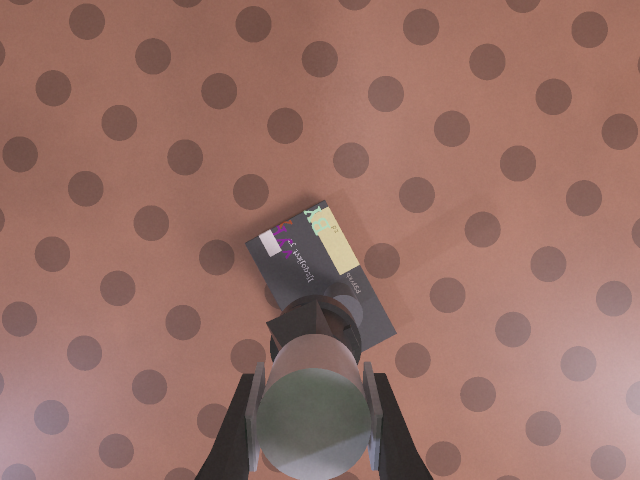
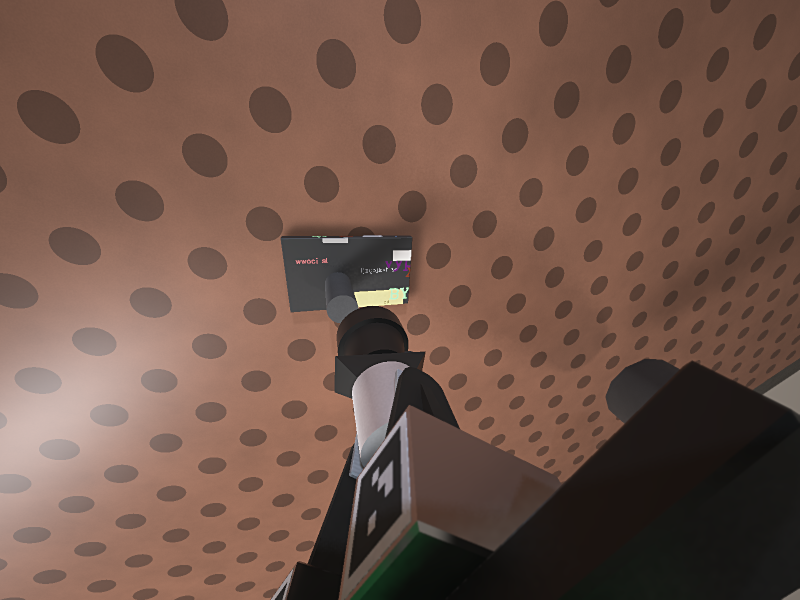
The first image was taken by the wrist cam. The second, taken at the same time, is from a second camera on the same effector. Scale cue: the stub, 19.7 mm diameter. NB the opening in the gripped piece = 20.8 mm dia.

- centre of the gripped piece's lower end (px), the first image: [316, 336]
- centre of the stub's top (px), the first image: [343, 314]
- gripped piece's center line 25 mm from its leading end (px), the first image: [315, 361]
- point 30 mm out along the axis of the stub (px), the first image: [347, 330]
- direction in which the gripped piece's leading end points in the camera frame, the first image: [0.00, -0.04, 1.00]
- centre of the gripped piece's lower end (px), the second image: [370, 335]
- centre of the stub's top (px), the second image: [342, 309]
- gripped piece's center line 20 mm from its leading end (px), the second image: [377, 361]
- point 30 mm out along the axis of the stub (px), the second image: [347, 334]
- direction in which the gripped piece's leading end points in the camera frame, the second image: [-0.25, -0.41, 0.88]
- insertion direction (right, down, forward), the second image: [-0.27, -0.41, 0.87]
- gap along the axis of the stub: 48.5 mm
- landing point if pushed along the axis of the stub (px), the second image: [356, 294]
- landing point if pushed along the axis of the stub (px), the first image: [317, 308]
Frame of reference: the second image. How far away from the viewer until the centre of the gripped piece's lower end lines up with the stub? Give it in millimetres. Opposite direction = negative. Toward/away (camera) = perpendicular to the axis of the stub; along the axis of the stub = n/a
8.0
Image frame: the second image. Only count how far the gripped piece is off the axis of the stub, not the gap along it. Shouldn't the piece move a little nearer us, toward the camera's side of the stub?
No
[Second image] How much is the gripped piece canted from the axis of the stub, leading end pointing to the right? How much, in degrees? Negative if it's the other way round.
1
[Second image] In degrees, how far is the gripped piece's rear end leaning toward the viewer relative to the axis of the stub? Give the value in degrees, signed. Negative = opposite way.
0
